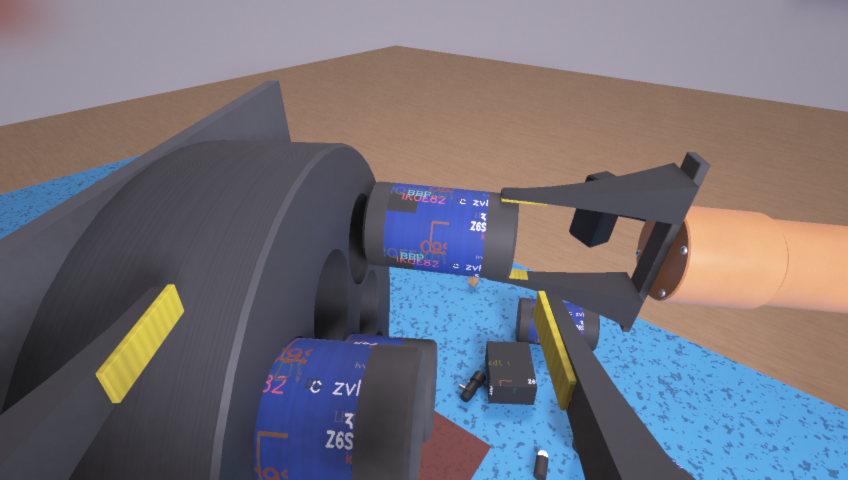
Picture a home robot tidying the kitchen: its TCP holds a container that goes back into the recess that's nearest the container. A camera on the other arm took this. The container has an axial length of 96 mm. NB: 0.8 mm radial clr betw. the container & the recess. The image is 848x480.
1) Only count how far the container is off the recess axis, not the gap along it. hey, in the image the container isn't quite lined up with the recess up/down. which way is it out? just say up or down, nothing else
up
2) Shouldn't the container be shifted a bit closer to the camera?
Yes
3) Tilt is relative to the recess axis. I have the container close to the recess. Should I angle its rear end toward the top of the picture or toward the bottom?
Top
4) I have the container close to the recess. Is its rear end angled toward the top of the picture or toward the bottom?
Bottom
